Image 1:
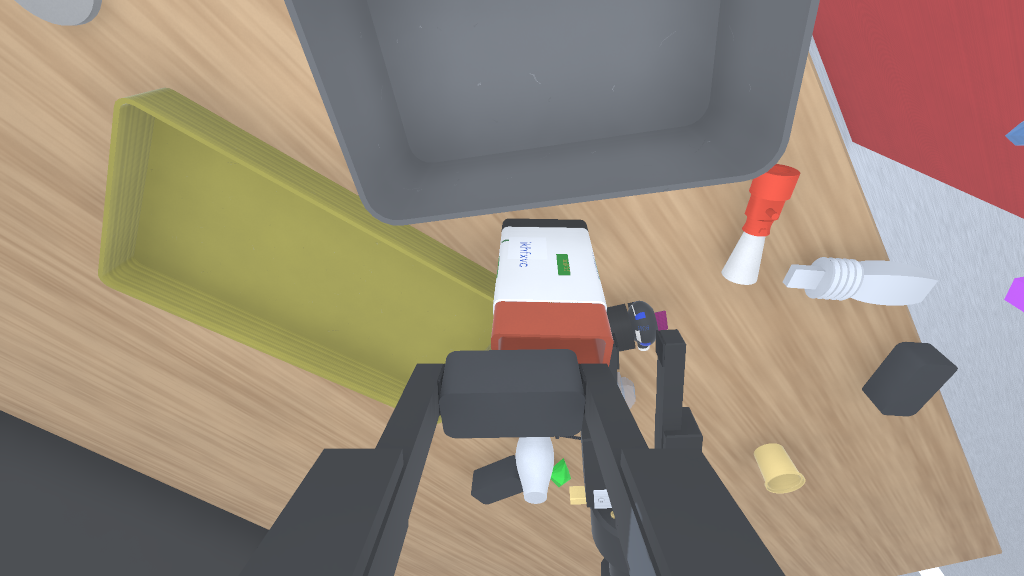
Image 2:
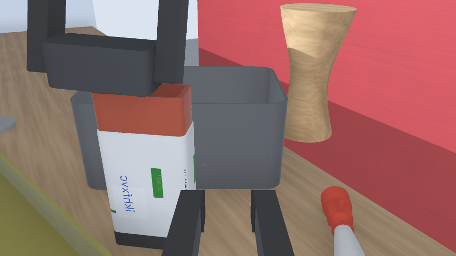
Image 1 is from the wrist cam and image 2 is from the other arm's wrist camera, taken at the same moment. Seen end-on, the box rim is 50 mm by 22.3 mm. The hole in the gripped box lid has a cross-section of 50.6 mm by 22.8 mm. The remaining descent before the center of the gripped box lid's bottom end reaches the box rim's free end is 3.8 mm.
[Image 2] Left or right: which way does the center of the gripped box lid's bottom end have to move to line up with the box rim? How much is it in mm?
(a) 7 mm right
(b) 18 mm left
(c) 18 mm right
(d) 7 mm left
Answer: c
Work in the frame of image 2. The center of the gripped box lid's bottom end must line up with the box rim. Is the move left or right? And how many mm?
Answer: 18 mm right
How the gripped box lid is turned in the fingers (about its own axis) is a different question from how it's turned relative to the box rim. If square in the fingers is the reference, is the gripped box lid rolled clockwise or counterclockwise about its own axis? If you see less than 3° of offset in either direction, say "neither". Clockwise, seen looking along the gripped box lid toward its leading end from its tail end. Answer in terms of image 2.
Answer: neither
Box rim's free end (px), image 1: x=550, y=355
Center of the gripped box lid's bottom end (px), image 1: x=511, y=372
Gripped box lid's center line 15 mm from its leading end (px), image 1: x=512, y=400
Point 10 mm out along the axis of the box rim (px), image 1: x=551, y=372
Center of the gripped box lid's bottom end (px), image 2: x=107, y=84
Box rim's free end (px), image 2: x=142, y=88
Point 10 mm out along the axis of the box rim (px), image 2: x=140, y=70
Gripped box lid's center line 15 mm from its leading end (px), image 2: x=104, y=56
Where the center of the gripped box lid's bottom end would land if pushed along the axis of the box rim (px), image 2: x=108, y=91
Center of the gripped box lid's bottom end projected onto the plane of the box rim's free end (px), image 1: x=512, y=365
